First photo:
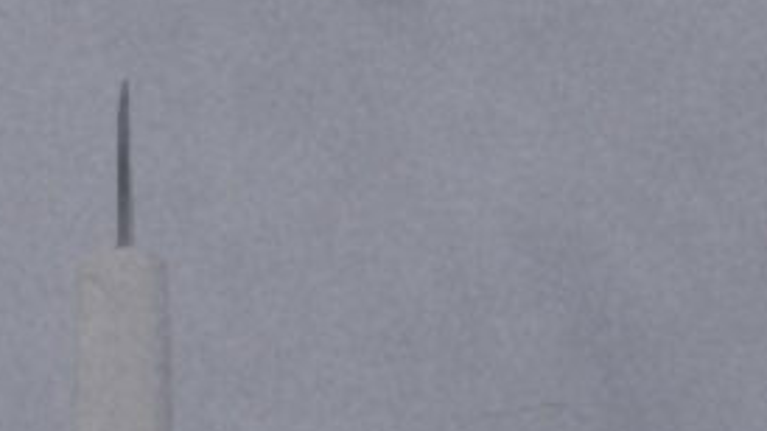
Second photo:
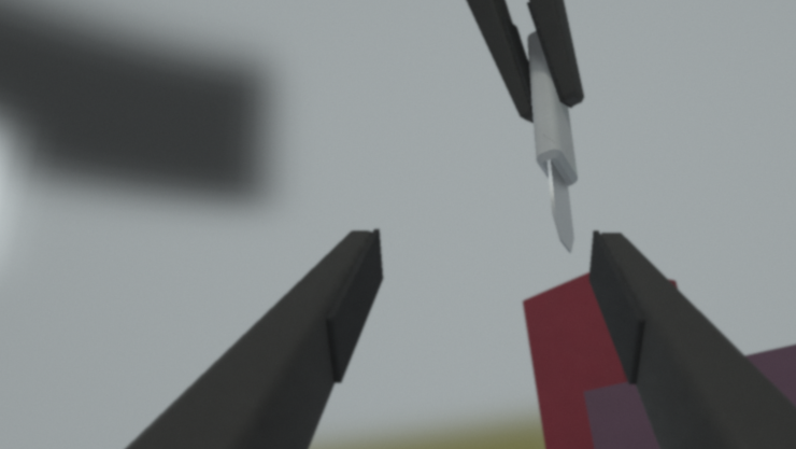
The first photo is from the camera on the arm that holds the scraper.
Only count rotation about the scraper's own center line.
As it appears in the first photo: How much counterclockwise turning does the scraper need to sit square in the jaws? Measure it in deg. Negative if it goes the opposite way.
-2
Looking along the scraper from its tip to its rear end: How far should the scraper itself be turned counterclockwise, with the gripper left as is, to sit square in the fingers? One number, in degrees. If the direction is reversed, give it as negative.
2
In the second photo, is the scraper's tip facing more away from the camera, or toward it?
Toward
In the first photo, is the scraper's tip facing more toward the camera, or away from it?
Away
